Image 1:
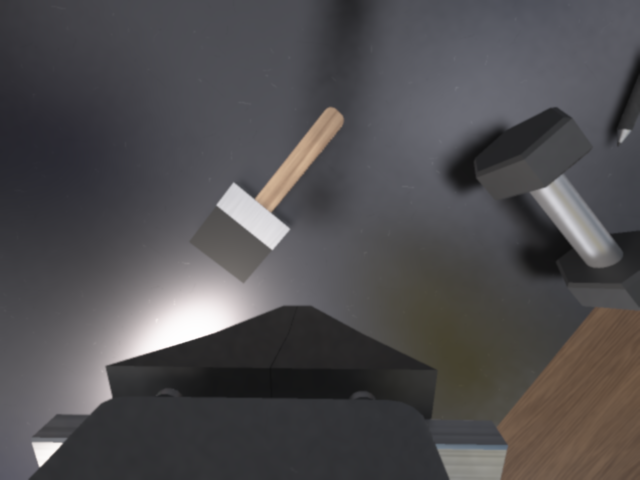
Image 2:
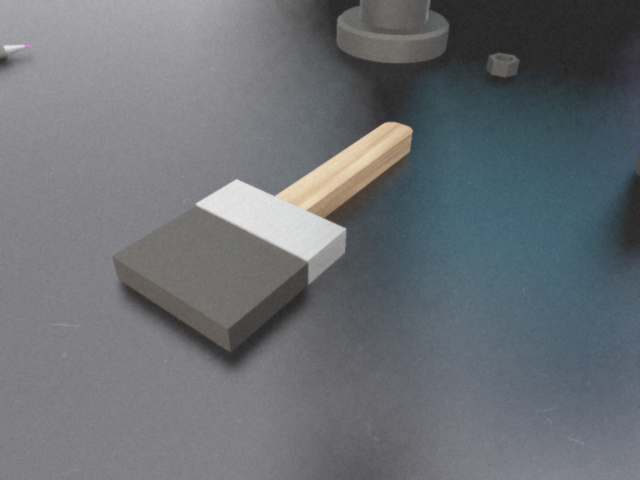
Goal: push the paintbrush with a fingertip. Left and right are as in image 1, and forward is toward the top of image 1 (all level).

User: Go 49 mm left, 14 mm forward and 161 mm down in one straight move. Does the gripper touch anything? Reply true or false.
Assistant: true
